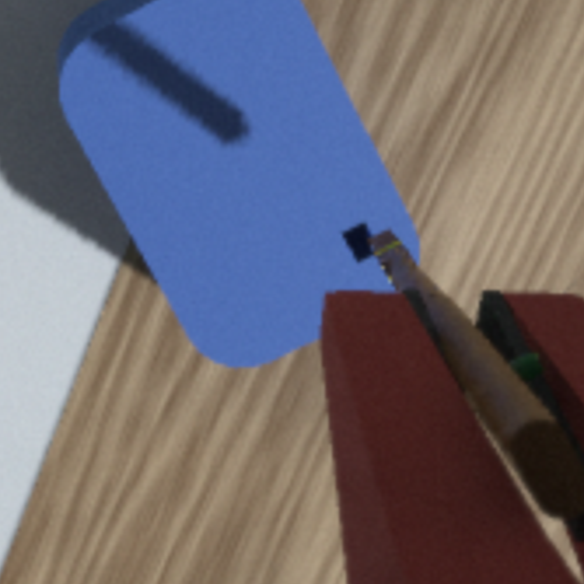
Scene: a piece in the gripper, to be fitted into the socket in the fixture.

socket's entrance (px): (360, 242)
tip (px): (386, 248)
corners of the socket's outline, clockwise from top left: (341, 233), (364, 222), (379, 251), (356, 262)
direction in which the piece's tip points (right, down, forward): [0.09, -0.09, 0.99]
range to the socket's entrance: 18.9 cm
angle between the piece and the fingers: 22°
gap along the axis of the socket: 11 mm
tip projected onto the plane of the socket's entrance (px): (365, 217)
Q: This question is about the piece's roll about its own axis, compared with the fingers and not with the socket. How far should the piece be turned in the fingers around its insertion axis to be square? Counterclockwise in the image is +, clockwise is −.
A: -29°
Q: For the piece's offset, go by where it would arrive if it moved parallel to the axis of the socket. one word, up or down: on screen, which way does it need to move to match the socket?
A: down
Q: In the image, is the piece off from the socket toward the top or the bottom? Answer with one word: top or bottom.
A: top
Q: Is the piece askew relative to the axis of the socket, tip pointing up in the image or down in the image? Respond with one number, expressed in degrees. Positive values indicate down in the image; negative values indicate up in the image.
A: 10
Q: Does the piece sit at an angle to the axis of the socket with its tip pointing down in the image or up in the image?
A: down
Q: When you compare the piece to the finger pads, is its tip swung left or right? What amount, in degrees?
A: 7° right
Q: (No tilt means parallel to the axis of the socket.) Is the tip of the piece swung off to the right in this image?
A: Yes.
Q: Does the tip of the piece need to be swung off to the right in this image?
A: No.
